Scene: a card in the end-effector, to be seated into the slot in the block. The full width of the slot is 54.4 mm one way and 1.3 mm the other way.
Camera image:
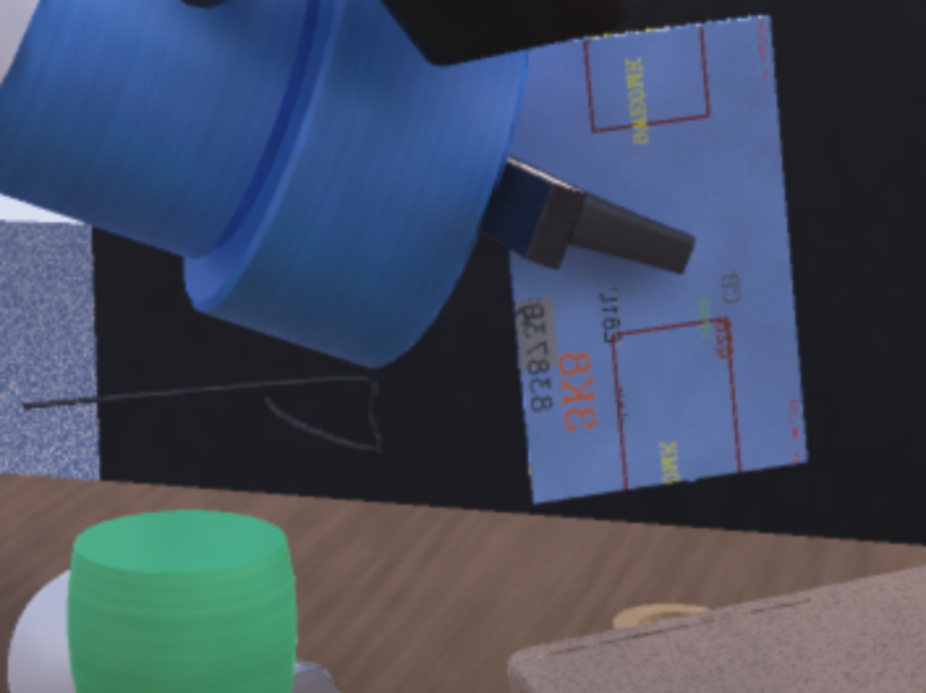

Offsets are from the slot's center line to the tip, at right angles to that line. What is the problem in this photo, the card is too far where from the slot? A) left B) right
B

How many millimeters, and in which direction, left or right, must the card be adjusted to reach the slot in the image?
3 mm, left

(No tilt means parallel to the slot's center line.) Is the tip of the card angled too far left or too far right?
Too far left

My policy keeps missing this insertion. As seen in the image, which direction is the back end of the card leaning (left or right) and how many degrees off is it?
Right, 2 degrees

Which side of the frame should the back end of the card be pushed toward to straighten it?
Left
